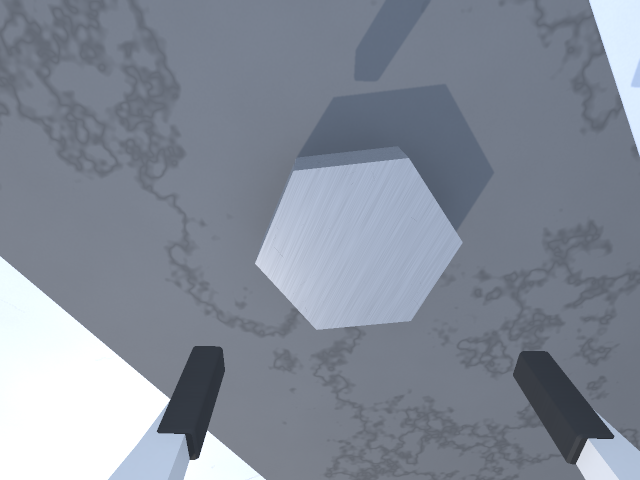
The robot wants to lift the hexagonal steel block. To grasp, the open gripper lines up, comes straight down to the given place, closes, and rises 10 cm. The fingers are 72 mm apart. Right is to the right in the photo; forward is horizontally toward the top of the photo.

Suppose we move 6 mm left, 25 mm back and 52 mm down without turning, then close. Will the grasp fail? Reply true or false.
true

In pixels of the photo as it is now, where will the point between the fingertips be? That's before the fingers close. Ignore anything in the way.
(336, 316)

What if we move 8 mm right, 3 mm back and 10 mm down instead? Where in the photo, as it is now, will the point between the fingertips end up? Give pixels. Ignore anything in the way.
(394, 344)
